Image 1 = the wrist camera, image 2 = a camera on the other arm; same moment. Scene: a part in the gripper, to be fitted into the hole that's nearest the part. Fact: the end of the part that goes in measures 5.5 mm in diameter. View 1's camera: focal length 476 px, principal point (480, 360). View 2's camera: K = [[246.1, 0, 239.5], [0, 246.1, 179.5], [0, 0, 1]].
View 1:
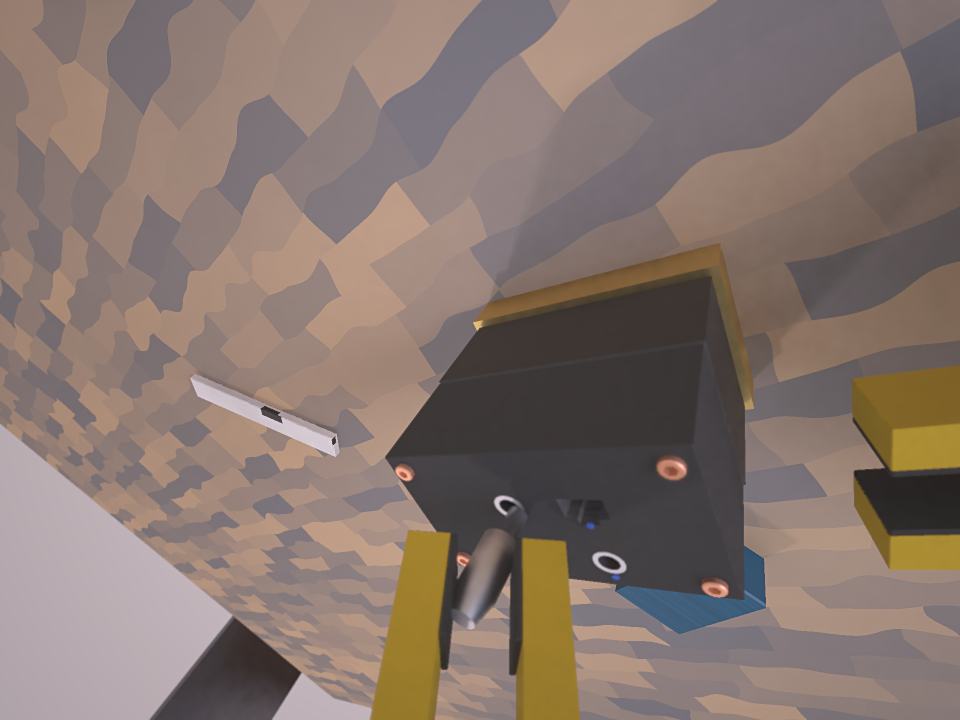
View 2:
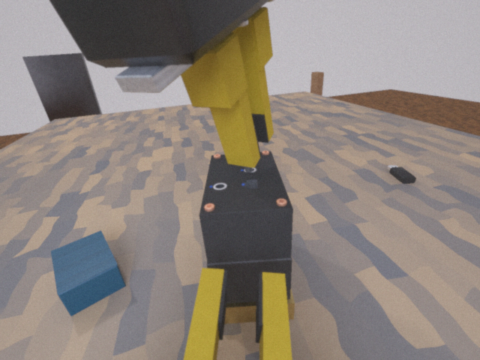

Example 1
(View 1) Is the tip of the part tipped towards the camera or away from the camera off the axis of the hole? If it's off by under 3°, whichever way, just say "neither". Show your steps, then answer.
If it were straight, the part would be seen about 57° from end-on
It's seen about 55° from end-on
Its back end leans 57 - 55 = 2° towards the camera, so its tip points away from the camera
Answer: neither
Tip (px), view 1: (519, 511)
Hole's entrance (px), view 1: (509, 507)
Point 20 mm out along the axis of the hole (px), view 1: (481, 570)
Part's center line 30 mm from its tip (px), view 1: (467, 607)
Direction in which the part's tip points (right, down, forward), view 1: [0.46, -0.51, 0.72]
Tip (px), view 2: (248, 171)
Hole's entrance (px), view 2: (250, 169)
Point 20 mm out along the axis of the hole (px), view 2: (248, 144)
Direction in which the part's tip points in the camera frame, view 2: [-0.01, 0.91, 0.42]
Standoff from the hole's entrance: 0.3 mm
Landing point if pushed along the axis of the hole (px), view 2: (248, 171)
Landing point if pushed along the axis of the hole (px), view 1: (519, 510)
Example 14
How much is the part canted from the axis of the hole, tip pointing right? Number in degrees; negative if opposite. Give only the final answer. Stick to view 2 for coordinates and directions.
-4
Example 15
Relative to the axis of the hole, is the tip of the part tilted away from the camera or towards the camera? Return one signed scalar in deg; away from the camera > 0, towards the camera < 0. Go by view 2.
-3
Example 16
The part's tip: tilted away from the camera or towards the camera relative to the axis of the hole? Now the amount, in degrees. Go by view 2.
Towards, 3°
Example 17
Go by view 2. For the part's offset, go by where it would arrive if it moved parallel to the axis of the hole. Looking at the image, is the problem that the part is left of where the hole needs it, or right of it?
It's left of it.
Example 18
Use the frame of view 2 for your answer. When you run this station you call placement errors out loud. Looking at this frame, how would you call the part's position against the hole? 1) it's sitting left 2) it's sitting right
1
